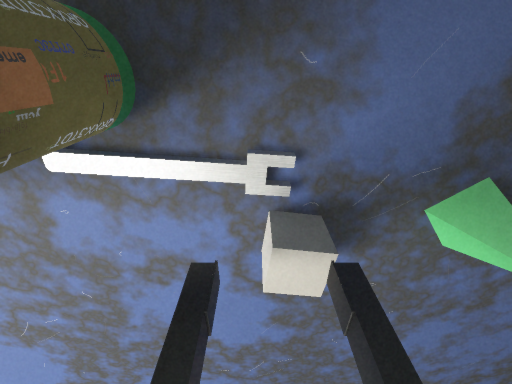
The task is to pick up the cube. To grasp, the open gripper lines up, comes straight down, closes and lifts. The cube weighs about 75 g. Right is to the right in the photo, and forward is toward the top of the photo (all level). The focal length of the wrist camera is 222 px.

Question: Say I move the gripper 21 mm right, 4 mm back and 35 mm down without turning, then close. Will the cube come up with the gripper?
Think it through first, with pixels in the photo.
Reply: Open fingertips: [256, 236] and [343, 236]
Their height above the table: 28 mm
Way in: clear.
The fingers overlap it by 16 mm from their tips.
Width at the pads: 44 mm
Once gripped, the pads press on it head-on.
Weight: about 75 g
Center of mass: [293, 251], 19 mm horizontally from the middle of where it's gripped
The pads can hold that.
Answer: Yes
